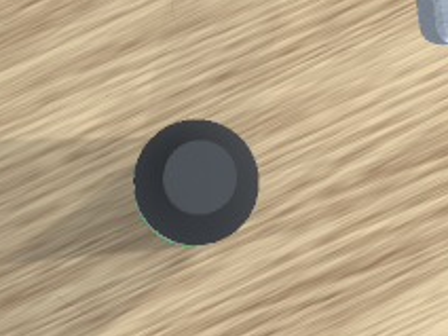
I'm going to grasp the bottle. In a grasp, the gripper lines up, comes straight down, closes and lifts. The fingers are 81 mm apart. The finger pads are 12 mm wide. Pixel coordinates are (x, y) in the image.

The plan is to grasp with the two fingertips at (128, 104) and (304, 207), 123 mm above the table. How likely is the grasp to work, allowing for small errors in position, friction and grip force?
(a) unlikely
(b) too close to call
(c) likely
b
